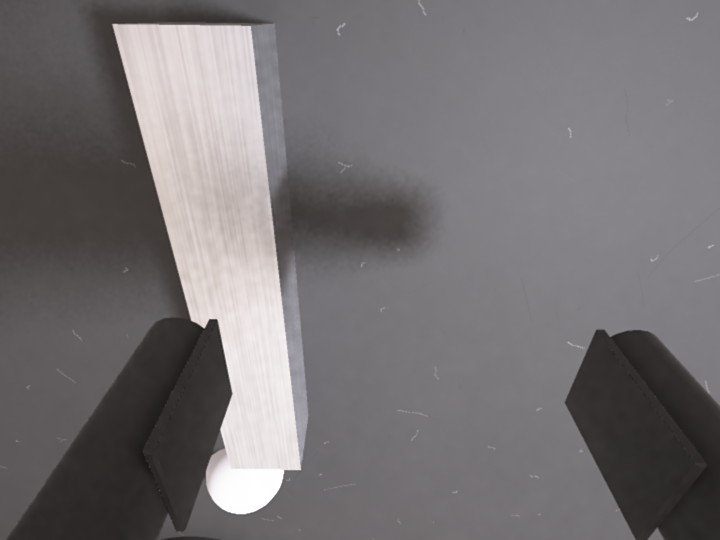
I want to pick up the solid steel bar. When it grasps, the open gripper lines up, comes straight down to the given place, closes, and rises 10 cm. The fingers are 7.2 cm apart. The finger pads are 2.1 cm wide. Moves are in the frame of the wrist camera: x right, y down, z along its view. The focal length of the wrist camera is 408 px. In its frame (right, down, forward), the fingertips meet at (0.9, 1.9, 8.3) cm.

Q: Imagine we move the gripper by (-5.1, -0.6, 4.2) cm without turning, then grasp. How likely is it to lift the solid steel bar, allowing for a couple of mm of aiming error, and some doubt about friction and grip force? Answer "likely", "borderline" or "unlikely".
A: borderline
